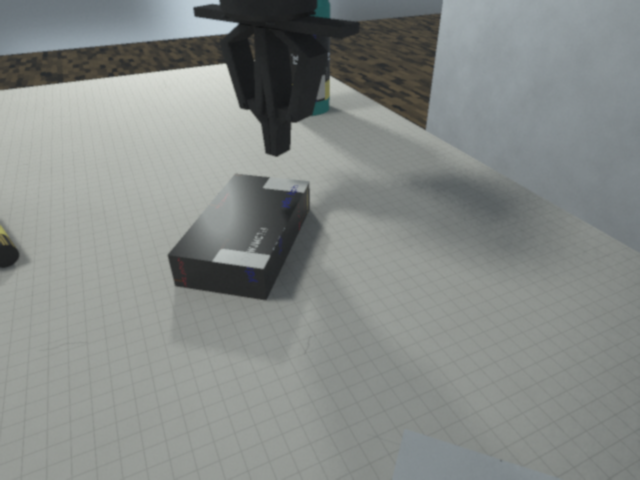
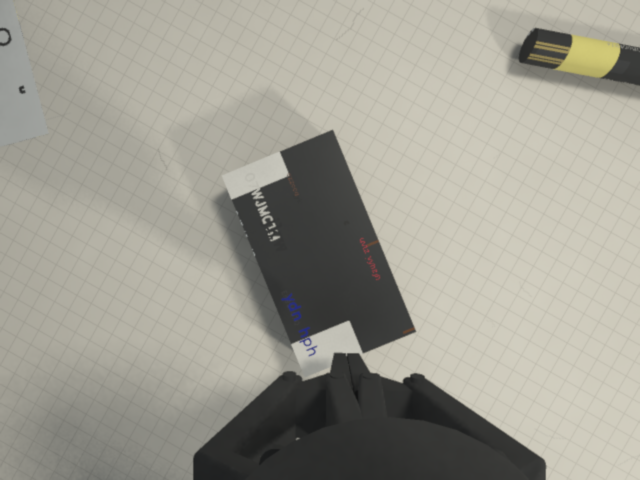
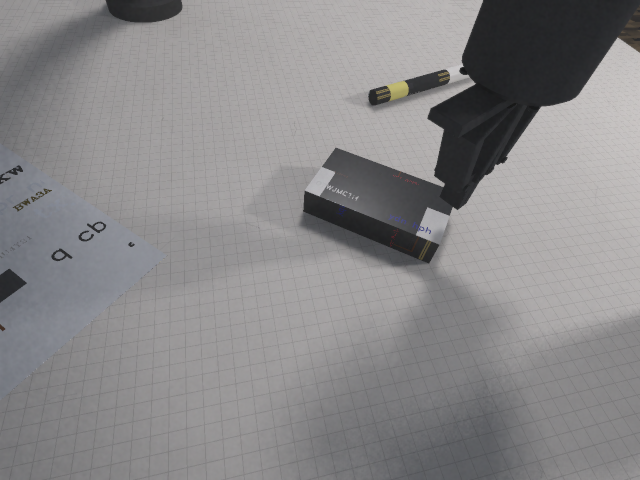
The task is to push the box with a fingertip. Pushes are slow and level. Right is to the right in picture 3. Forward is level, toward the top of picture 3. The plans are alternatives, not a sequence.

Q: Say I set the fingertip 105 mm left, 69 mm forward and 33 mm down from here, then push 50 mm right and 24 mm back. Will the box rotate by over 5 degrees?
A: Yes

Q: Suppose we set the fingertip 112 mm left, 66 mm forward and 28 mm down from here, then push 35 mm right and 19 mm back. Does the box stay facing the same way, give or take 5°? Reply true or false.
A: true

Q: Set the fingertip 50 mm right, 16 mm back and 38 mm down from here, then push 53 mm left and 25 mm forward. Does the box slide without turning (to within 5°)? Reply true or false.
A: true
